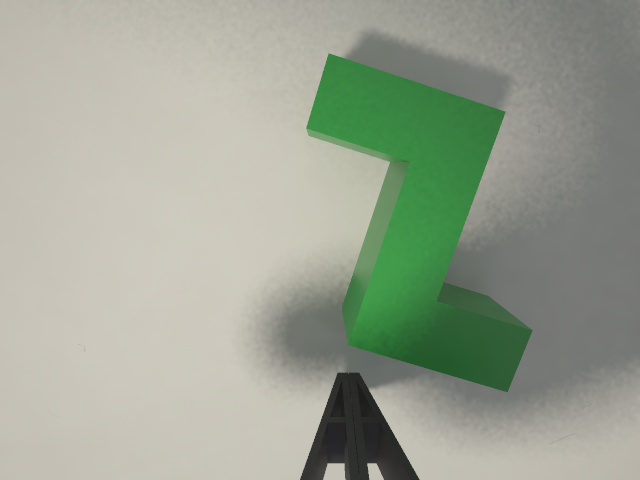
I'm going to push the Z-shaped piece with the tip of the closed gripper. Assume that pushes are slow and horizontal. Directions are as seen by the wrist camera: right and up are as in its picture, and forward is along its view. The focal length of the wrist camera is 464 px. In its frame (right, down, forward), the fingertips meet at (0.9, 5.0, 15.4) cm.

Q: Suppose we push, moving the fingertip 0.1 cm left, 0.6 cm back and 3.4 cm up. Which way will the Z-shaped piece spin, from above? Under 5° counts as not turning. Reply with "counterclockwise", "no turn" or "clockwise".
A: clockwise

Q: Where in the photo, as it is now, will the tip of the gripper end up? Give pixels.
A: (345, 288)

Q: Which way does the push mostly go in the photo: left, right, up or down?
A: up

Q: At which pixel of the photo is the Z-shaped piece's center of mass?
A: (411, 224)

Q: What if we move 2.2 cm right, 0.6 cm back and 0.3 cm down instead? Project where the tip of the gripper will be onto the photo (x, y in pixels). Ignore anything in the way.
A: (416, 406)

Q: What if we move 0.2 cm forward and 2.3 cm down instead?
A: (348, 457)
